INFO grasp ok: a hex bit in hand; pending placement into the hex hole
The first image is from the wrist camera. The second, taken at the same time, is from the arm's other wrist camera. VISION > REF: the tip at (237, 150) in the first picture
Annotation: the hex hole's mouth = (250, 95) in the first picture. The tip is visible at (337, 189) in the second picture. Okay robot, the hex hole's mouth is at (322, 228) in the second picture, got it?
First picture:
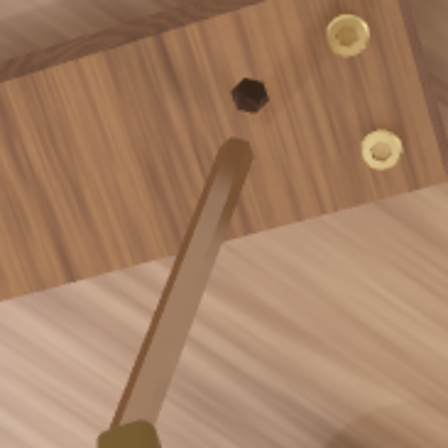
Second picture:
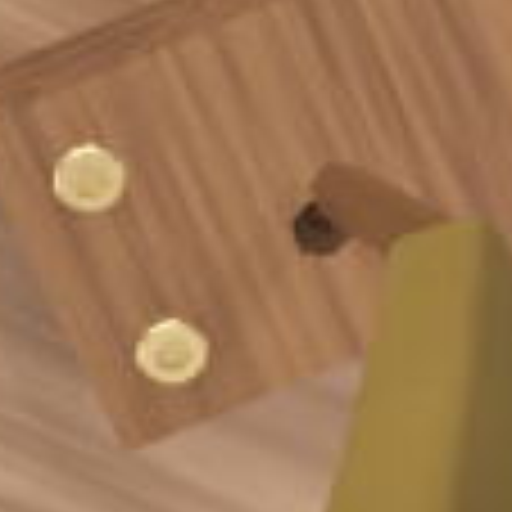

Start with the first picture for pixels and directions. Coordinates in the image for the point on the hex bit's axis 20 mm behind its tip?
(193, 264)
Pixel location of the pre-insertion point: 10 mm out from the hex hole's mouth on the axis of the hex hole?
(238, 127)
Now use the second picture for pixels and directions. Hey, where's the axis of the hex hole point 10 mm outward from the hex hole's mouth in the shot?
(341, 288)
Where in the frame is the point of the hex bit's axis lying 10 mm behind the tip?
(371, 209)
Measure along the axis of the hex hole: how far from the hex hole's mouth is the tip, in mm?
4.7 mm
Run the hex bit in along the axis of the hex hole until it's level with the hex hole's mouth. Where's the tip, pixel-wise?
(328, 163)
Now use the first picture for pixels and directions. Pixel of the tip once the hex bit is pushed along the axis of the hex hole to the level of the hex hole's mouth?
(242, 135)
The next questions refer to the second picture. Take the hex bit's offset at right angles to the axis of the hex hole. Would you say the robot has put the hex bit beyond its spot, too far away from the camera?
No
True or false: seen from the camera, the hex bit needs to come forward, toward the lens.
False
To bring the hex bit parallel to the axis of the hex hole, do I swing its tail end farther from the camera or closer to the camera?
Farther
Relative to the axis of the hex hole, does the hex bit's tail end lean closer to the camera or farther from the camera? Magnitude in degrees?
12° closer
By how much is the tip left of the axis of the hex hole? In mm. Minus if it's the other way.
-1.6
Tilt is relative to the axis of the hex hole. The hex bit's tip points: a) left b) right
a
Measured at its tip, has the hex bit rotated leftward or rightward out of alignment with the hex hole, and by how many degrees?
Leftward, 8°
